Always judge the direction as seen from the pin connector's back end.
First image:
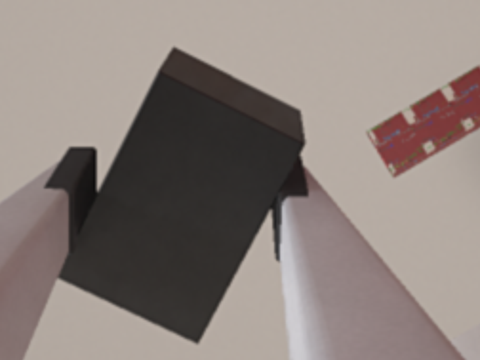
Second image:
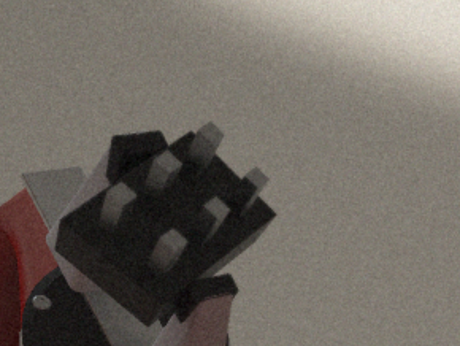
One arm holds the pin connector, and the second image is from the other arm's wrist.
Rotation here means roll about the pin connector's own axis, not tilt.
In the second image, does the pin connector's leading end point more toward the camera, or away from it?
Toward
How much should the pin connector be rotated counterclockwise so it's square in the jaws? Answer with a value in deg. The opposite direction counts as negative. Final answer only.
25
